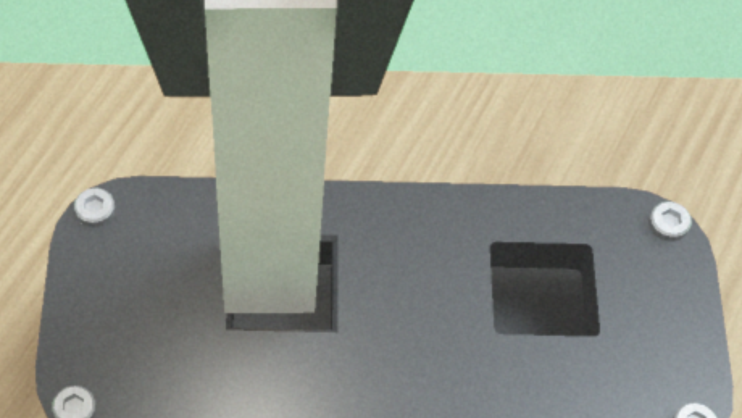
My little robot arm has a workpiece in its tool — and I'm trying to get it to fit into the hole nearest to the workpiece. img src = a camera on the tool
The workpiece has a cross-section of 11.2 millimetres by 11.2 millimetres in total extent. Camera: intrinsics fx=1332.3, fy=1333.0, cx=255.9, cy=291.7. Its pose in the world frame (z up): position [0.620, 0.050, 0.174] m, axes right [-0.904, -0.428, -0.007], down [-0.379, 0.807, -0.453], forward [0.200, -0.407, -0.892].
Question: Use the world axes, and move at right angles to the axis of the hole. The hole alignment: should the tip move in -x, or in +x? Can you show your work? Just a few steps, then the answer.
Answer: Move right ≈ 1.7 mm, along [-0.91, -0.41, 0.00]
Move away from the camera ≈ -0.3 mm, along [0.41, -0.91, 0.00]
x: 1.7 × -0.91 + -0.3 × 0.41 = -1.7 mm
Final answer: -x
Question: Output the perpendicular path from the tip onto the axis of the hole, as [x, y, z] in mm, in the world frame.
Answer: [-1.7, -0.4, 0.0]
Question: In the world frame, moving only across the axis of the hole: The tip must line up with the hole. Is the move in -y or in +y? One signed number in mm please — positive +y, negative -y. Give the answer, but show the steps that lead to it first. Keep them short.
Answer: Move right ≈ 1.7 mm, along [-0.91, -0.41, 0.00]
Move away from the camera ≈ -0.3 mm, along [0.41, -0.91, 0.00]
y: 1.7 × -0.41 + -0.3 × -0.91 = -0.4 mm
Final answer: -0.4
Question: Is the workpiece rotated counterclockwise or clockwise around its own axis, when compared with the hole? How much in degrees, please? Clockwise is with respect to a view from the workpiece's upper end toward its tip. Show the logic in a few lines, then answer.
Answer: Across its tip, its midline runs from (225, 273) to (313, 272)
Matched to the hole, that would run from (225, 271) to (313, 274)
So it's rolled about 2° counterclockwise
Final answer: 2 degrees counterclockwise
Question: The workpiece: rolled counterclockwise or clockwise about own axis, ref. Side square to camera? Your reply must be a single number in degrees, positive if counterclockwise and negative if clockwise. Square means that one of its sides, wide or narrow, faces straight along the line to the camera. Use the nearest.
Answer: 0
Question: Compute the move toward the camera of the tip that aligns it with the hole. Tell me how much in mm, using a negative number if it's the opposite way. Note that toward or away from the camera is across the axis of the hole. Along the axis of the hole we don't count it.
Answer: +0.3
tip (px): (269, 272)
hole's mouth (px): (282, 281)
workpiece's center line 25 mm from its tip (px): (269, 167)
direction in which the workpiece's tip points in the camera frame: [0.01, 0.45, 0.89]
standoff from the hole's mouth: 1.7 mm
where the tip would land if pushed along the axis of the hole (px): (269, 279)
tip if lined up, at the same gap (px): (283, 275)
